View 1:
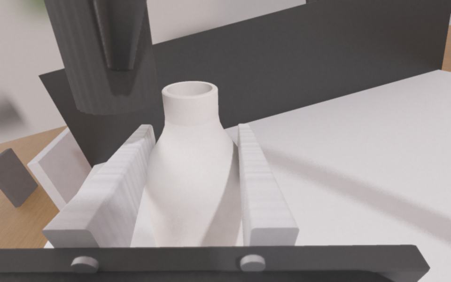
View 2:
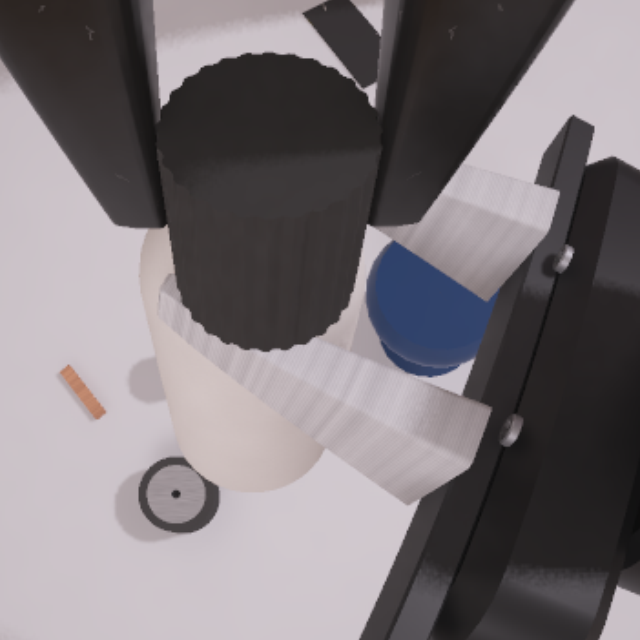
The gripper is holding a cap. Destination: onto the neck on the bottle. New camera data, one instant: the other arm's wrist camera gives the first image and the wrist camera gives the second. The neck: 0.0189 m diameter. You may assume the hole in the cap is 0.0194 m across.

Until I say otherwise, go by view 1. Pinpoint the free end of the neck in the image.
[189, 88]
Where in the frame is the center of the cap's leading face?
[120, 100]
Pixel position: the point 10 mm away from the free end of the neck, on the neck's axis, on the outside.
[187, 58]
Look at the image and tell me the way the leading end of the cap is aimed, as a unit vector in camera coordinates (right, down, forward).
[0.01, 0.88, 0.48]
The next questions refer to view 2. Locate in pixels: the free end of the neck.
[252, 141]
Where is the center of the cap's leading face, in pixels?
[265, 271]
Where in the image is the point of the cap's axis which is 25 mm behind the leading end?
[268, 143]
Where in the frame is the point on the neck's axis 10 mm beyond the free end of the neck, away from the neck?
[252, 93]
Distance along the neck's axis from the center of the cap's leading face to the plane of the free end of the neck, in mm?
0 mm
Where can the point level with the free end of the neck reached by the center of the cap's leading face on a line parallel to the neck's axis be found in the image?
[265, 272]
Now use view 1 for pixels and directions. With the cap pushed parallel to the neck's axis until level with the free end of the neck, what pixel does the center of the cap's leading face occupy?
[120, 100]
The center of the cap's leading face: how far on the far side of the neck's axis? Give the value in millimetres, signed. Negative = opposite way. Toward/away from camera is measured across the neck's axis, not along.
-6
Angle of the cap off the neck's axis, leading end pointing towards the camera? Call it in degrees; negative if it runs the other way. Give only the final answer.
0.0
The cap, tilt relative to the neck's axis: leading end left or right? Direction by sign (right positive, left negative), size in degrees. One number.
0.0
